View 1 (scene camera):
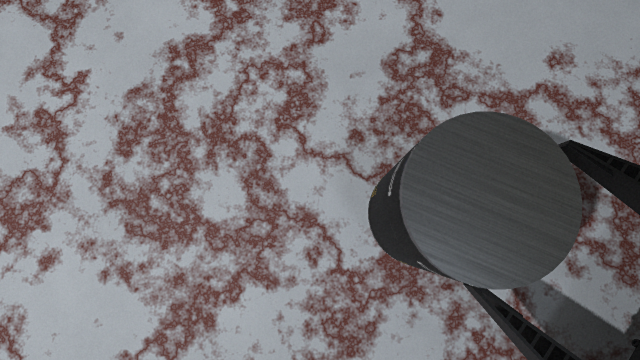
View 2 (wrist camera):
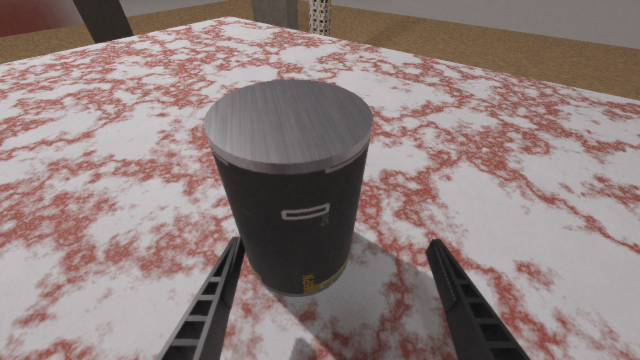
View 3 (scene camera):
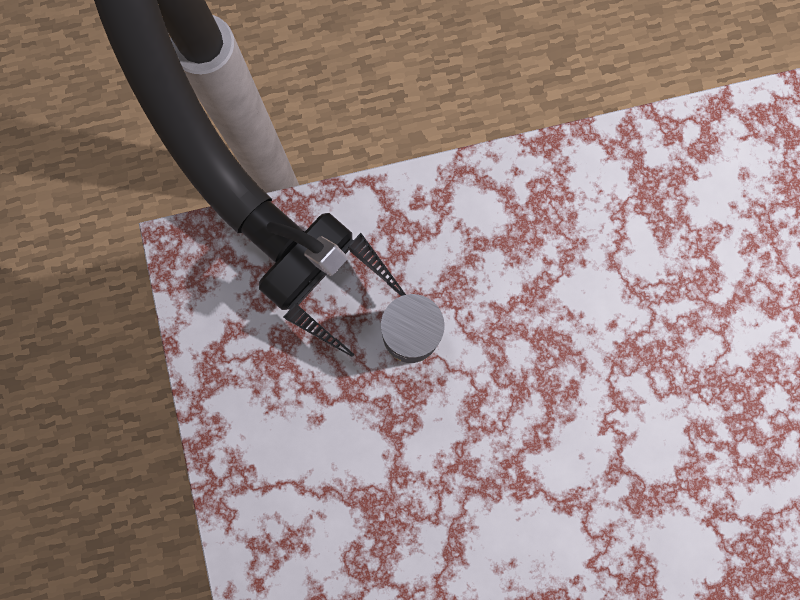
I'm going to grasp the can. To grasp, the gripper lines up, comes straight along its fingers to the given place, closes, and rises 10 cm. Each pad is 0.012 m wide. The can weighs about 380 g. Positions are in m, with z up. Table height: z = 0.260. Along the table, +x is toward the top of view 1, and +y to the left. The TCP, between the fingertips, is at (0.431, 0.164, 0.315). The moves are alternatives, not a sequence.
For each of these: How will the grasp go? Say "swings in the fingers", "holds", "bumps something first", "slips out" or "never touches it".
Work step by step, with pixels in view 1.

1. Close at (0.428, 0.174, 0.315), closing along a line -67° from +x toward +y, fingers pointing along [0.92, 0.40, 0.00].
Open fingertips: (425, 250) and (571, 184)
Their height above the table: 0.055 m
Way in: a finger hits the can at (432, 272).
Answer: bumps something first

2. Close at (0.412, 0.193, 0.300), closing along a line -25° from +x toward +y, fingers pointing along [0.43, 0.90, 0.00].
Open fingertips: (427, 318) and (485, 176)
Their height above the table: 0.040 m
Way in: clear.
The fingers overlap it by 0.018 m from their tips.
They meet a corner or a slope.
That's too steep for friction to hold.
Answer: slips out
